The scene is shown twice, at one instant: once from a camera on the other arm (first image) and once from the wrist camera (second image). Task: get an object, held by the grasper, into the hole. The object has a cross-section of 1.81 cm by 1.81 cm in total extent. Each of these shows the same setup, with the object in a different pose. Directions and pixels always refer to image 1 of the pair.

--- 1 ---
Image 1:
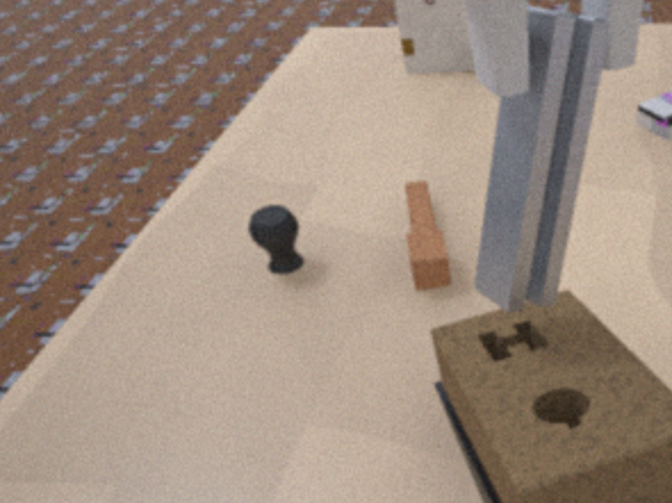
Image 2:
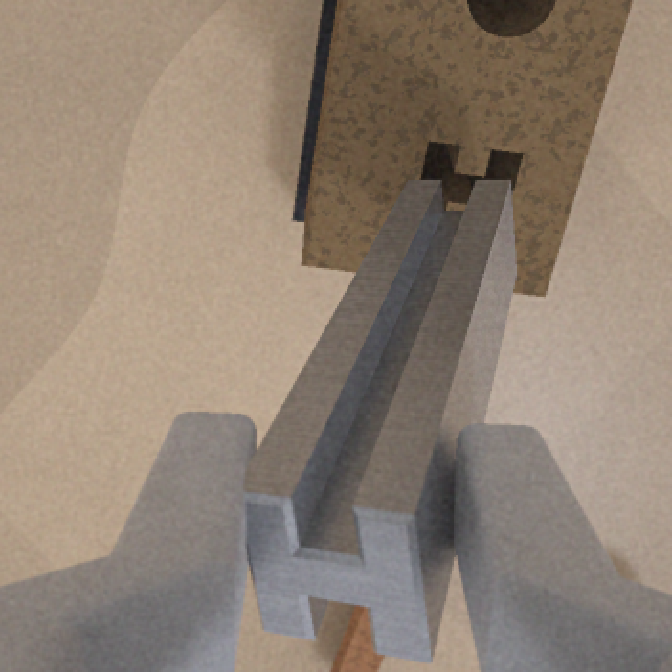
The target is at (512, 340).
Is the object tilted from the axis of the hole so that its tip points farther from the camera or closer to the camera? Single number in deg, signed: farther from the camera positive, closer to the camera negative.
-4

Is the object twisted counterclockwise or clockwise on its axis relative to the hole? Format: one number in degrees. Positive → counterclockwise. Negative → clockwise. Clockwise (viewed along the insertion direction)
16

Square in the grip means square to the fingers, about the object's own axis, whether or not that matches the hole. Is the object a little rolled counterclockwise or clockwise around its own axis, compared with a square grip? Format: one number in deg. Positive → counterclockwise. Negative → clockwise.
10

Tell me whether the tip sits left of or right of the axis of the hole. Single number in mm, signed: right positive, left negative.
2.5

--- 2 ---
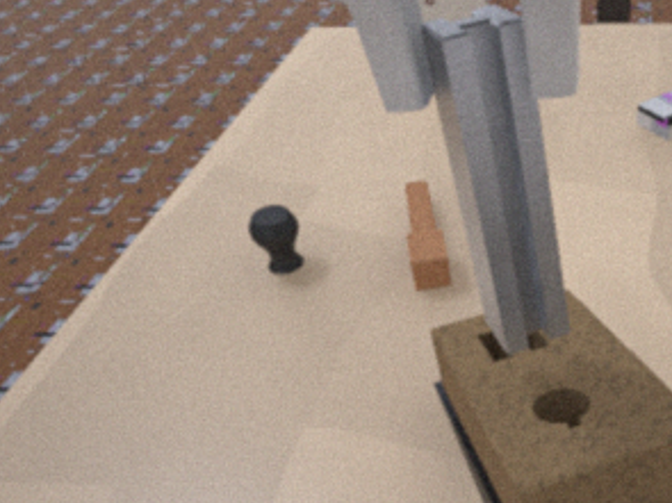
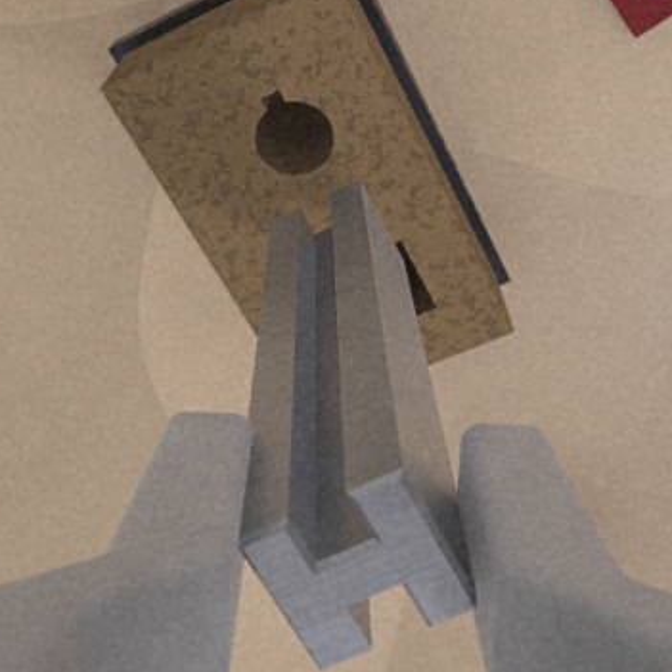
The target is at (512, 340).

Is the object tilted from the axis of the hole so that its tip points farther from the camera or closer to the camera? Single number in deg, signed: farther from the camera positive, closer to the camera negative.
5

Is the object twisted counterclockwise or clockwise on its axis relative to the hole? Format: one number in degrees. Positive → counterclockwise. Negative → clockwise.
1

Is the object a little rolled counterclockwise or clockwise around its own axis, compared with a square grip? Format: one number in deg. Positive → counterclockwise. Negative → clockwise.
29

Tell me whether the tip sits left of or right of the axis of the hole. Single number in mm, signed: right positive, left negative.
4.9

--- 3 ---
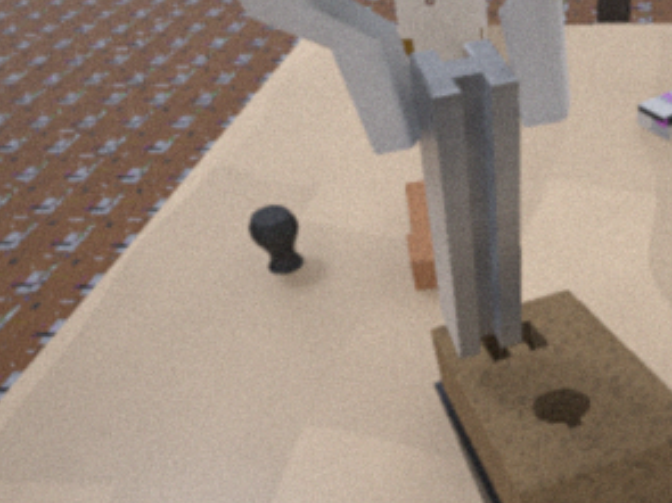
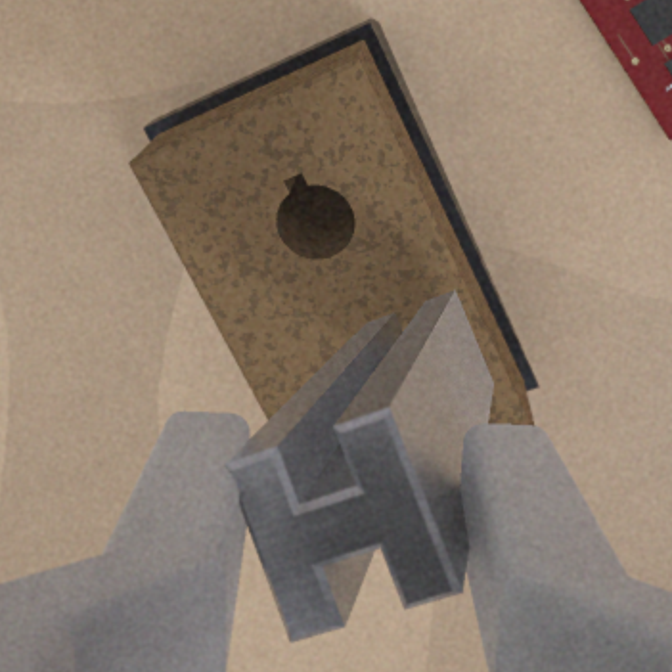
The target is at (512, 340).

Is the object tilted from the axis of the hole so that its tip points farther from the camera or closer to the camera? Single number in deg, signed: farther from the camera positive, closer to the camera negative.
18

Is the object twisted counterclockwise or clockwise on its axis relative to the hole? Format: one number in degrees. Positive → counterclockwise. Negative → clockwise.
-1

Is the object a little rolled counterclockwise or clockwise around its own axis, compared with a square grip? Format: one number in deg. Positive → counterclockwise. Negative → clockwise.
24

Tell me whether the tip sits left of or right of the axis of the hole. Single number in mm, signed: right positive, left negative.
-8.8

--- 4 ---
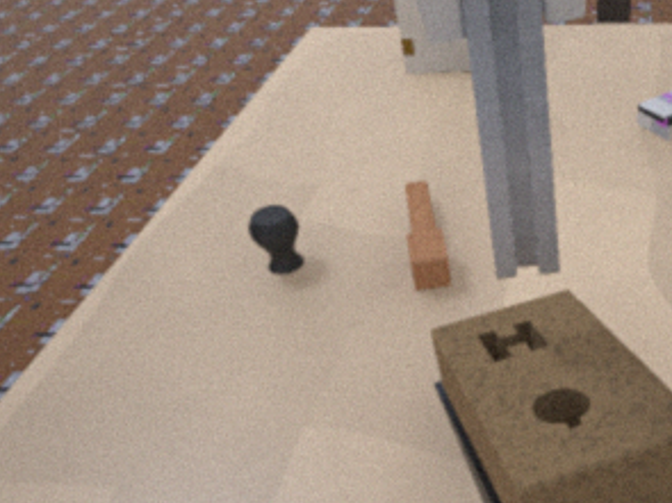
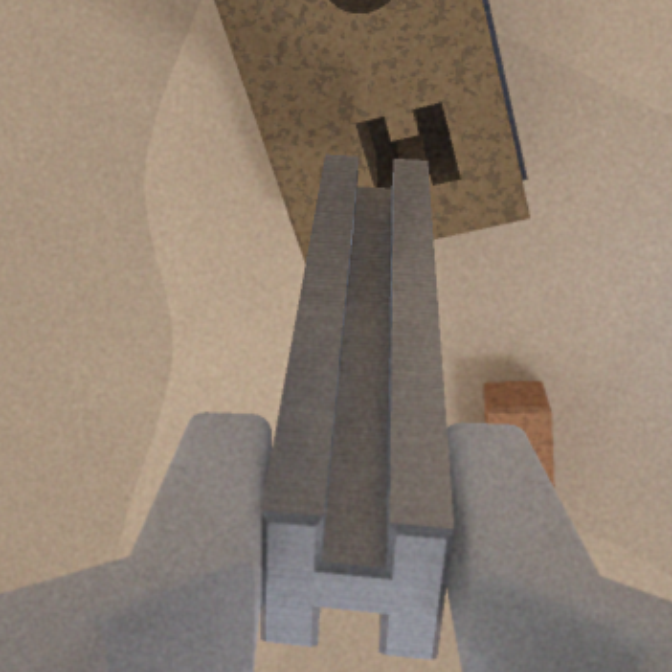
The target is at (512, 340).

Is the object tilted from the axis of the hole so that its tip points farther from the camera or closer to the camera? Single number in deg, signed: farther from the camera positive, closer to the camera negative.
0

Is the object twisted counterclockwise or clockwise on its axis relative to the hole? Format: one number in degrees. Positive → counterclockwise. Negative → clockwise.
-18

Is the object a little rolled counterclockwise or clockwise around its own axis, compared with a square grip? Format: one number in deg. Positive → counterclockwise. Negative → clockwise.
0

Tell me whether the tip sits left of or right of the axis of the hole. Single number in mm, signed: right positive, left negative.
7.7
